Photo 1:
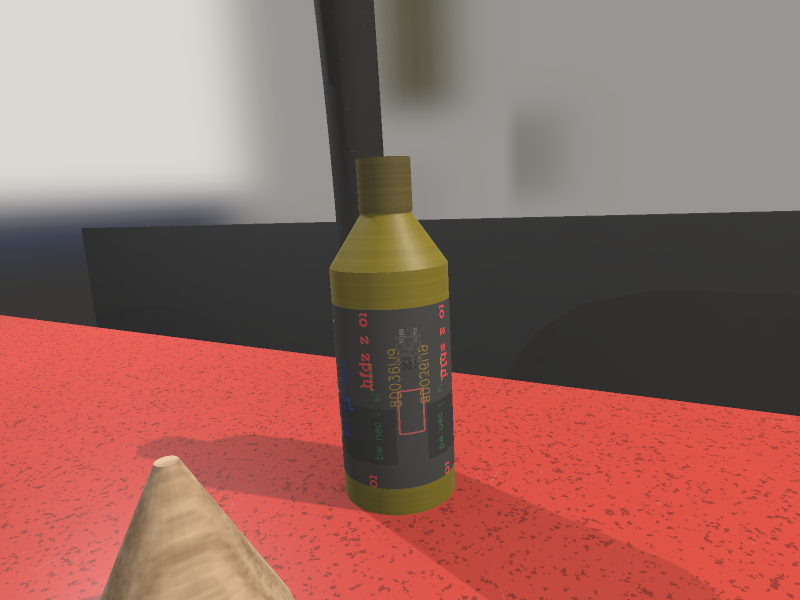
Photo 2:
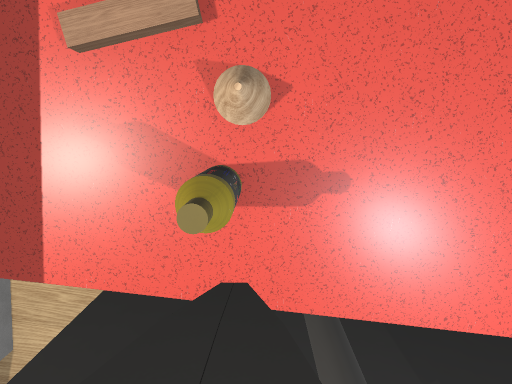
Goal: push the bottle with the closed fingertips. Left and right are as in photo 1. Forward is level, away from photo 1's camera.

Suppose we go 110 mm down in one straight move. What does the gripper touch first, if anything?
Nothing
